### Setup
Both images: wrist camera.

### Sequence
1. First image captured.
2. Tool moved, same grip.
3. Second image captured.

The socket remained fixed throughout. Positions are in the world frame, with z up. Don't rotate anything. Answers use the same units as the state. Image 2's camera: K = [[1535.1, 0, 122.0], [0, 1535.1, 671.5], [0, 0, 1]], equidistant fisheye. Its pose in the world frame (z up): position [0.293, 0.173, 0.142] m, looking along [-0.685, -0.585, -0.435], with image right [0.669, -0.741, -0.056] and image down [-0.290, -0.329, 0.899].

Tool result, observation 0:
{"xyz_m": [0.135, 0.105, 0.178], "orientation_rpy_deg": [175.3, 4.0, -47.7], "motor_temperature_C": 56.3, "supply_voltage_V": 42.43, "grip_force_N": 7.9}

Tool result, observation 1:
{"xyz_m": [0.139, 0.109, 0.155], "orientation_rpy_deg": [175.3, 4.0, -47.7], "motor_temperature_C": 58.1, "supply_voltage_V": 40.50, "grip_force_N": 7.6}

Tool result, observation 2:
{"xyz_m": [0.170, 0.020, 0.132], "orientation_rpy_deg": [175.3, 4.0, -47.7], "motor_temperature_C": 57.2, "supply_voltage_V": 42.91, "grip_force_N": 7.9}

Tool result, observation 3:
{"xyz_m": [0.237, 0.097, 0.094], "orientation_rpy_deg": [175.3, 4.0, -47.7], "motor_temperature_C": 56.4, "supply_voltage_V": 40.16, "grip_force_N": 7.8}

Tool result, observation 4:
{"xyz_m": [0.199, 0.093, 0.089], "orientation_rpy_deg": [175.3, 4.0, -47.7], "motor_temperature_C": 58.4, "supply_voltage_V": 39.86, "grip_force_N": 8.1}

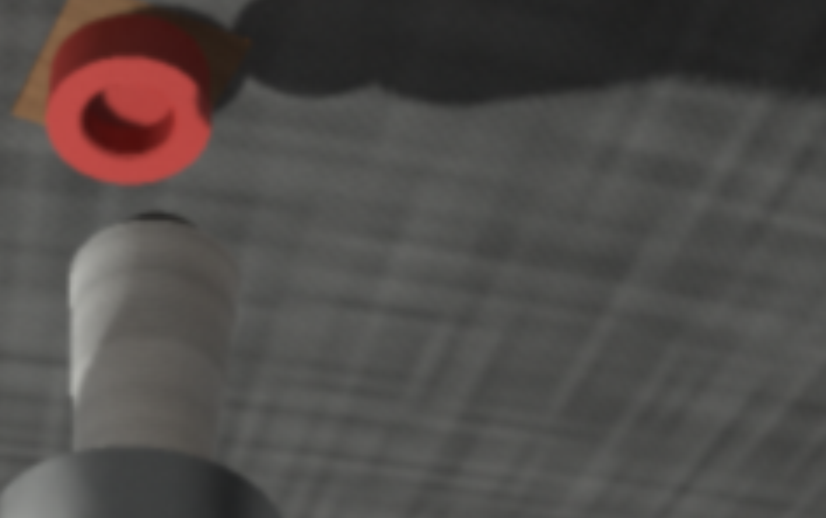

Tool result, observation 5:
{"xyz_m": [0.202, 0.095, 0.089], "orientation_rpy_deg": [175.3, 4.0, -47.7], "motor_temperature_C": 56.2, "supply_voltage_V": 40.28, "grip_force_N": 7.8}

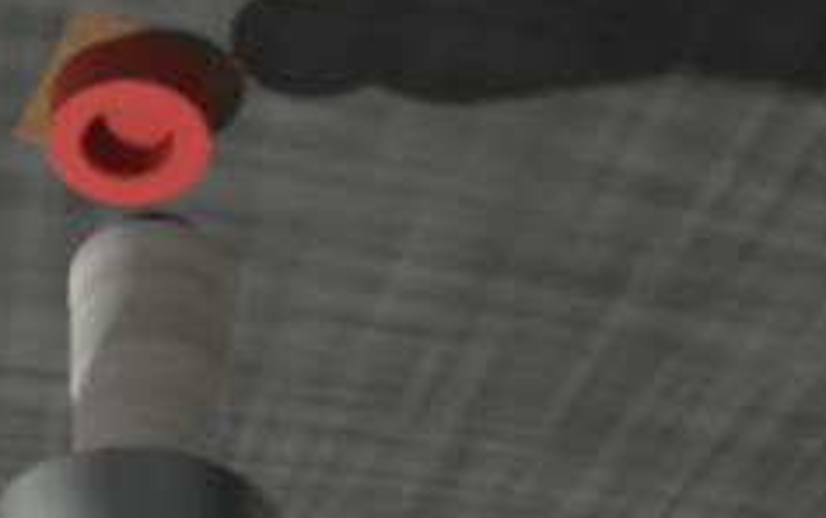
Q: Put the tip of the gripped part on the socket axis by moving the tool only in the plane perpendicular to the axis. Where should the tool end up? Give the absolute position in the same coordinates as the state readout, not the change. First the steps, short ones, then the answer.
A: Now at [0.202, 0.095, 0.089]
Move by [-0.005, 0.000, 0.000]
x: 0.202 - 0.005 = 0.197
y: 0.095 + 0.000 = 0.095
z: 0.089 + 0.000 = 0.089
Answer: [0.197, 0.095, 0.089]
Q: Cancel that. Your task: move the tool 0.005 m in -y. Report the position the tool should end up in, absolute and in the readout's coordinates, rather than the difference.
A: [0.202, 0.090, 0.089]
